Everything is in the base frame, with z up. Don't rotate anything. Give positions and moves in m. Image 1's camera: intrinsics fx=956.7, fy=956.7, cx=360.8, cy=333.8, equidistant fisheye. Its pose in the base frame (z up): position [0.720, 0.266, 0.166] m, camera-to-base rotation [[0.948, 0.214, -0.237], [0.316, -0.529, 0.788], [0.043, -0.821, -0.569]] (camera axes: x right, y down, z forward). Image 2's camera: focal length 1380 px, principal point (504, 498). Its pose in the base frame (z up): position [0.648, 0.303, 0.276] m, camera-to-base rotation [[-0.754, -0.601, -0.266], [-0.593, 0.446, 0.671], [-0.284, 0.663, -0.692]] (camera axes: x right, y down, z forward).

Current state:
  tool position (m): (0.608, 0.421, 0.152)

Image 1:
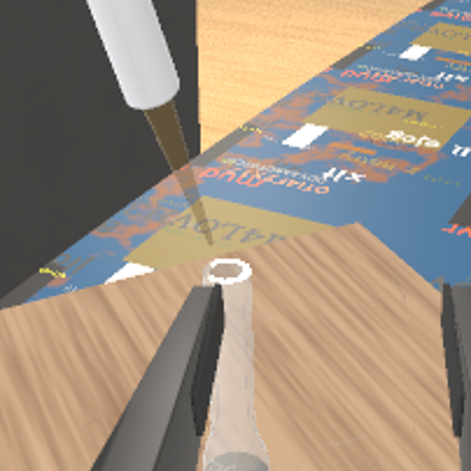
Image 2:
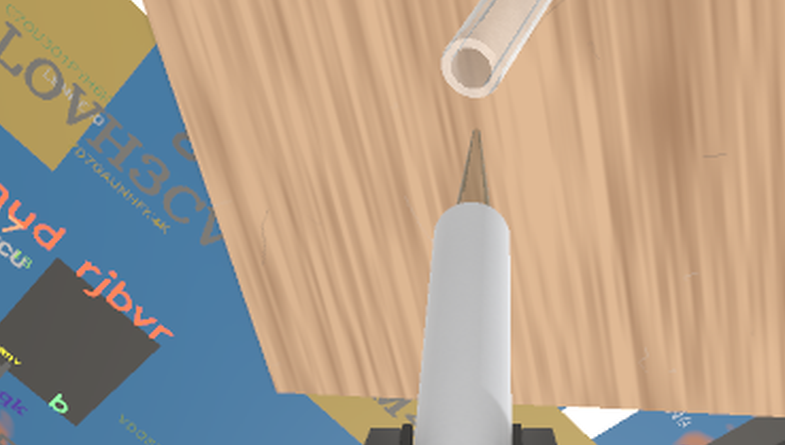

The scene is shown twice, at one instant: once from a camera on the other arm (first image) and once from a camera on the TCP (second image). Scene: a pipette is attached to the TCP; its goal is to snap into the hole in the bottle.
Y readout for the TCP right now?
0.421 m
